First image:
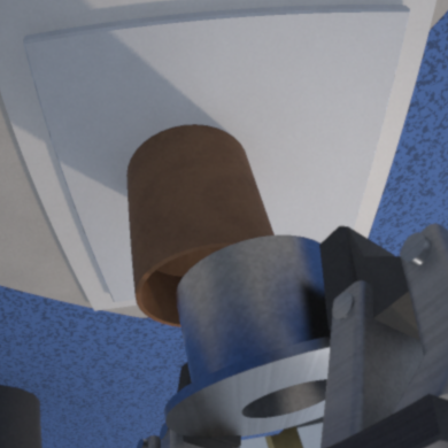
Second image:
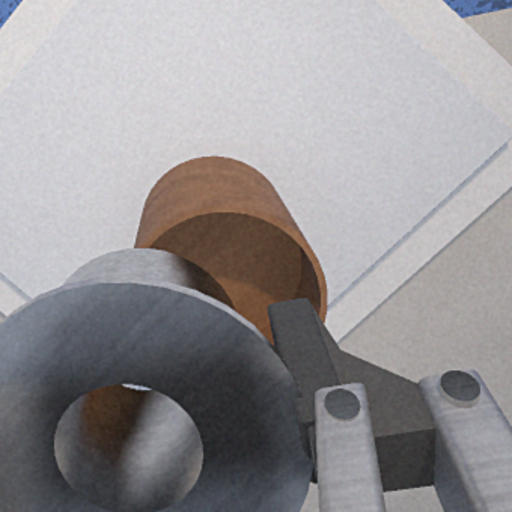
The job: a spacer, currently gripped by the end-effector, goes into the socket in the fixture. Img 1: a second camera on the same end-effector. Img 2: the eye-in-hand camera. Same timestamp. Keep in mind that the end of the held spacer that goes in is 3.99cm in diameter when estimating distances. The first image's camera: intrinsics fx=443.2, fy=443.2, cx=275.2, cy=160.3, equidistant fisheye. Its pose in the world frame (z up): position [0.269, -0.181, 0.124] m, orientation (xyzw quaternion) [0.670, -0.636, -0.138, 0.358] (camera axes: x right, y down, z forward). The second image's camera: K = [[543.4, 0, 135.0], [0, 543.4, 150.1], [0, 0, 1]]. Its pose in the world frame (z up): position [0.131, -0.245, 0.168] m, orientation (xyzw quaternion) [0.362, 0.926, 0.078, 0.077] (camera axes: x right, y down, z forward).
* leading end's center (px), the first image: (256, 286)
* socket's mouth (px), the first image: (212, 291)
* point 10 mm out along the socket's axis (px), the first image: (219, 321)
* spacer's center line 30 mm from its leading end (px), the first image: (292, 399)
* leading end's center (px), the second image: (142, 340)
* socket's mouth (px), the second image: (224, 301)
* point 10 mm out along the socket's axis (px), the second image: (228, 325)
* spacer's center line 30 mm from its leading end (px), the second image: (127, 450)
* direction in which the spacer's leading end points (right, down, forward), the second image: [0.09, -0.20, 0.98]
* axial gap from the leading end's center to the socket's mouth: 9.9 mm
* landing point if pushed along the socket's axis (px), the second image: (146, 316)
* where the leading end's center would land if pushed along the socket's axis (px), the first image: (247, 255)
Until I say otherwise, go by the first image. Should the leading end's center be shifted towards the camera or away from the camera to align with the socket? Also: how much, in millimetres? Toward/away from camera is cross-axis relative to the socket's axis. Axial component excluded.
away, 13.2 mm
